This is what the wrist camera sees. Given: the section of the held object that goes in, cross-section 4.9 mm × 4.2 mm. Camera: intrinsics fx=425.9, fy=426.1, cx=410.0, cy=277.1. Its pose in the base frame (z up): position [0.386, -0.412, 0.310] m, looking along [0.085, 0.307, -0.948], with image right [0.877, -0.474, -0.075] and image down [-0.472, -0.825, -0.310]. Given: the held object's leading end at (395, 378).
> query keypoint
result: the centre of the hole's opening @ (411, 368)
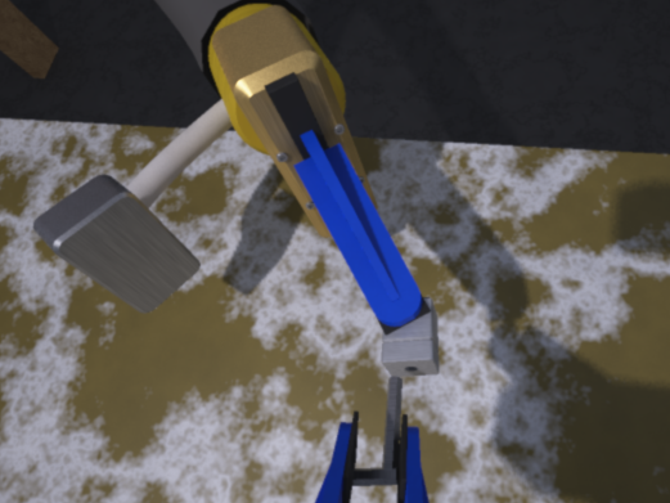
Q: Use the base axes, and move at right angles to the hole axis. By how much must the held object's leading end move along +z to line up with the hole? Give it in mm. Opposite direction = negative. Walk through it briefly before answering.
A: Move right ≈ 5.4 mm, along [0.87, -0.48, -0.09]
Move to the far side ≈ 6.6 mm, along [-0.18, -0.14, -0.97]
z: 5.4 × -0.09 + 6.6 × -0.97 = -6.9 mm
Answer: -6.9
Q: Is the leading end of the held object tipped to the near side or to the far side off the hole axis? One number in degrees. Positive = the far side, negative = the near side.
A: 11
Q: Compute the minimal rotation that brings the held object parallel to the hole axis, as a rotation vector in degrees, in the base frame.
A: [10, -5, 1]
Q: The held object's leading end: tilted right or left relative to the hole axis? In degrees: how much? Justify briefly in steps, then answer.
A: Leading end at (395, 378)
30 mm back along its center line: (389, 474)
If it were straight, that would be at (393, 478)
The difference has a component of 3.5 px left
At about 3.45 px/mm, that's 3.5 / 3.45 = 1.0 mm
Its rear end leans asin(1.0 / 30) = 2° that way, so its leading end points right
Answer: 2 deg right
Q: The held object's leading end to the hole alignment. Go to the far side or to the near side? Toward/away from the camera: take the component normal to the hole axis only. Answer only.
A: Far side
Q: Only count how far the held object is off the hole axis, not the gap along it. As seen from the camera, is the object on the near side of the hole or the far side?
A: near
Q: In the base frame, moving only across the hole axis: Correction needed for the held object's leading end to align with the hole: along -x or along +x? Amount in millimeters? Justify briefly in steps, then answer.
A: Move right ≈ 5.4 mm, along [0.87, -0.48, -0.09]
Move to the far side ≈ 6.6 mm, along [-0.18, -0.14, -0.97]
x: 5.4 × 0.87 + 6.6 × -0.18 = 3.5 mm
Answer: 3.5 mm +x
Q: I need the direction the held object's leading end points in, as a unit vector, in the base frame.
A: [0.44, 0.81, -0.39]
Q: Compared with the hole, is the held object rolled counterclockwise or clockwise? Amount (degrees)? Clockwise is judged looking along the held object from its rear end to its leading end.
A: Can't tell exactly from this view: probably between 28 deg clockwise and 13 deg counterclockwise. A closer look or another angle would help.
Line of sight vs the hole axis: 72 deg
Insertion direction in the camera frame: [0.00, -0.87, 0.50]
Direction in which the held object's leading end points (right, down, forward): [0.03, -0.75, 0.66]
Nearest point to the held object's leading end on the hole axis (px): (411, 384)
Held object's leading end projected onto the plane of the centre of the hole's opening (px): (395, 362)
